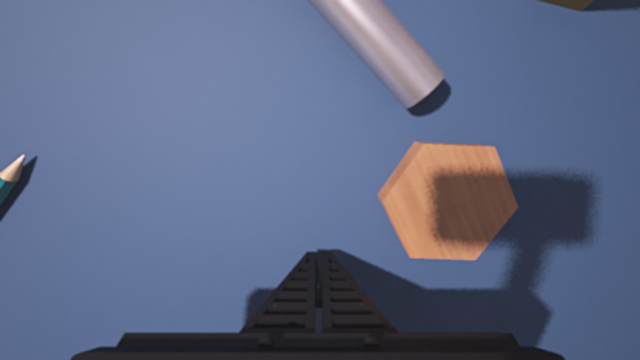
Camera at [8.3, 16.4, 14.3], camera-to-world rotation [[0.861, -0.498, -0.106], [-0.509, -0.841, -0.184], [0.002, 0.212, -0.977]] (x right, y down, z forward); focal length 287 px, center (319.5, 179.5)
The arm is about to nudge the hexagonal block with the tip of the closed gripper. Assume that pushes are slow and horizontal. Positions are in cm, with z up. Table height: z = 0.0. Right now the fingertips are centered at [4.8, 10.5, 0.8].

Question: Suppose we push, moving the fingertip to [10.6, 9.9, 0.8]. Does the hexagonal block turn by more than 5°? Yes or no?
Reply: No
